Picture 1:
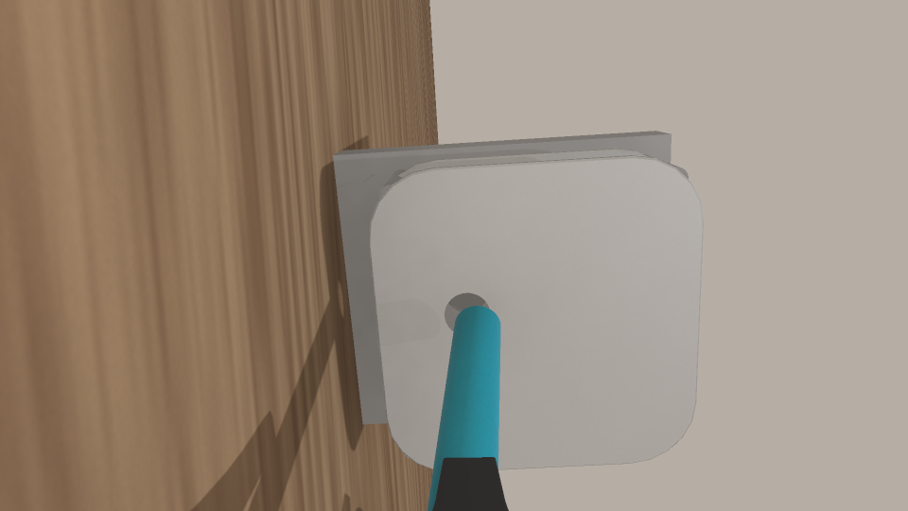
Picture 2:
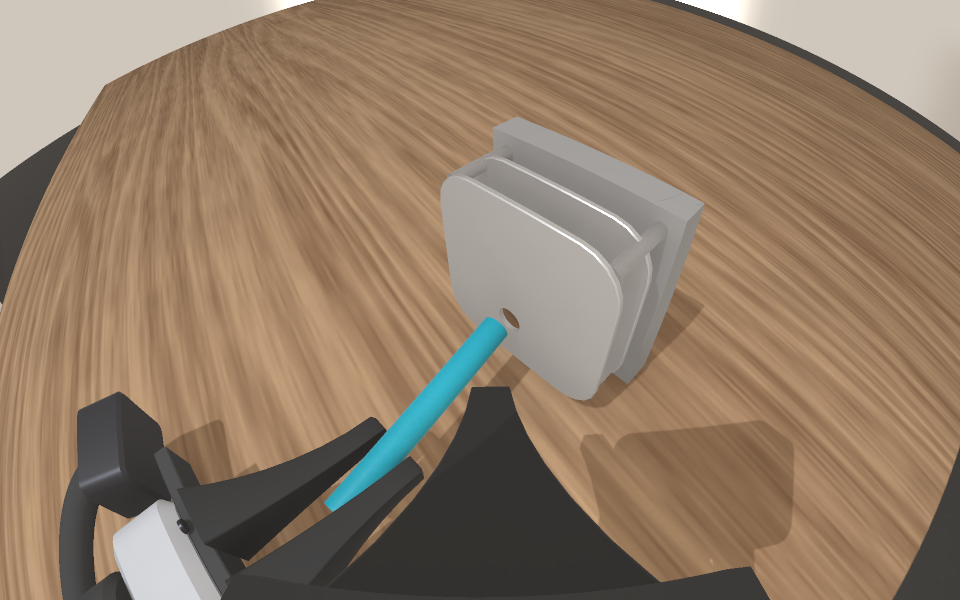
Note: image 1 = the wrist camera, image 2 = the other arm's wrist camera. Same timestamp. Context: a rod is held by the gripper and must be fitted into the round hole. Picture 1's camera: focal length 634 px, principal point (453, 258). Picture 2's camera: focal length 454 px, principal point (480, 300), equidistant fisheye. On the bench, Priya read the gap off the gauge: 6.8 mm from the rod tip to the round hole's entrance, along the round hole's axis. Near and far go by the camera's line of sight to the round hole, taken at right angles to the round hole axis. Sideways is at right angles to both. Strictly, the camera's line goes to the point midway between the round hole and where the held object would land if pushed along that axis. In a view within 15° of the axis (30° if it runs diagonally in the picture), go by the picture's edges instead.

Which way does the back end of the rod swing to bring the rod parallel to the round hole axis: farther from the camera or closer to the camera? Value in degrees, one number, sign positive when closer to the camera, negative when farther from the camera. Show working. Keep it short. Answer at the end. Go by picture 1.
If it were straight, the rod would be seen about 21° from end-on
It's seen about 31° from end-on
Its back end leans 31 - 21 = 10° farther from the camera, so its tip points closer to the camera
Answer: 10

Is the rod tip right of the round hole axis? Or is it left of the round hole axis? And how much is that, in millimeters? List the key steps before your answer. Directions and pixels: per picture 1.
Tip at (477, 326), round hole at (467, 314)
Gap along the axis ≈ 6.8 mm
Pushed straight in, it lands at (476, 314)
Its miss has a component of 9.5 px right
Scale that way ≈ 4.58 px/mm
Offset = 9.5 / 4.58 = 2.1 mm
Answer: Right, 2.1 mm

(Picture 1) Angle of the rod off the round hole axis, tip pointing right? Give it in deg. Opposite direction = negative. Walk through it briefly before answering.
Tip at (477, 326)
30 mm back along its center line: (470, 419)
If it were straight, that would be at (482, 393)
The difference has a component of 13.9 px left
At about 6.1 px/mm, that's 13.9 / 6.1 = 2.3 mm
Its back end leans asin(2.3 / 30) = 4° that way, so its tip points right
Answer: 4

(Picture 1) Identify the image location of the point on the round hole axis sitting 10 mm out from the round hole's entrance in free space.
(467, 331)

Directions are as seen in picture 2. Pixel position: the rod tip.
(495, 327)

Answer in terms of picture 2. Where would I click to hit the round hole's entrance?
(509, 319)

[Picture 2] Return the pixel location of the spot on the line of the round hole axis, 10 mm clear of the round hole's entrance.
(489, 336)

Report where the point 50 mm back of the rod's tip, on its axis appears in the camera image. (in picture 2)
(400, 439)

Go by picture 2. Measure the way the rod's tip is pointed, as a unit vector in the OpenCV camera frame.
[0.60, -0.67, 0.45]

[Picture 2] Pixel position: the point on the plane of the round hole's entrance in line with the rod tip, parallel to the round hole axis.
(509, 316)

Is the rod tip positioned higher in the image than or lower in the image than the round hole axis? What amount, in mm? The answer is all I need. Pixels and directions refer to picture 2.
Higher, 0.9 mm

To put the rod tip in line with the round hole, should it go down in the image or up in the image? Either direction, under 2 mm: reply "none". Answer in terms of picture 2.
none
